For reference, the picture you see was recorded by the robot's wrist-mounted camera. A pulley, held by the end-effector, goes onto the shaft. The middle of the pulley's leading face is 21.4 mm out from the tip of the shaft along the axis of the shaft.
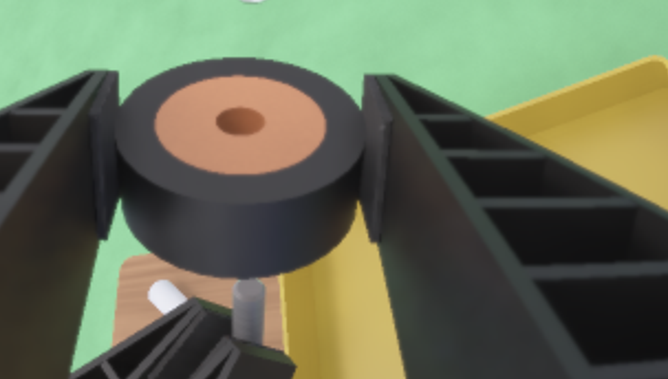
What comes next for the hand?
Shift the pulley 2 mm right and 3 mm to the far side. Then slide it straight on.
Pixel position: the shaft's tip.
(249, 287)
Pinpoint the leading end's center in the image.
(239, 198)
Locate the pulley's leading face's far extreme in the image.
(241, 130)
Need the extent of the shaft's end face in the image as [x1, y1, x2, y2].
[236, 277, 262, 296]
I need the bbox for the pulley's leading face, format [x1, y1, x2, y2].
[122, 130, 356, 283]
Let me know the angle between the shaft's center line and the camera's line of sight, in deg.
43
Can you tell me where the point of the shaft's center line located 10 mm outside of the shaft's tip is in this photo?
(250, 243)
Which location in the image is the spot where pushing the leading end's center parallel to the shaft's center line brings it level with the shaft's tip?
(237, 298)
